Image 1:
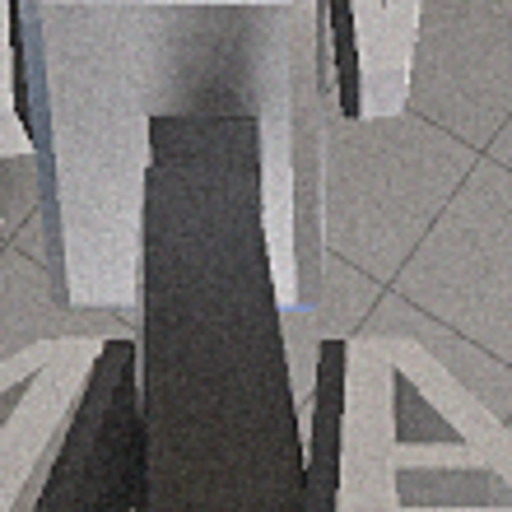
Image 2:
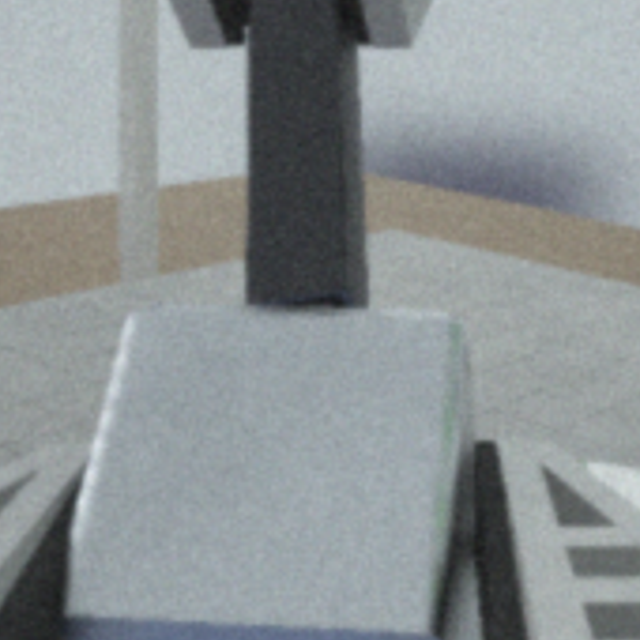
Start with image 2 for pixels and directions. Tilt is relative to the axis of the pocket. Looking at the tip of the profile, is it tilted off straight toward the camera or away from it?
Away
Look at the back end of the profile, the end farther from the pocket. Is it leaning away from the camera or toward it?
Toward it
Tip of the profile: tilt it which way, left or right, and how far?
9° to the left
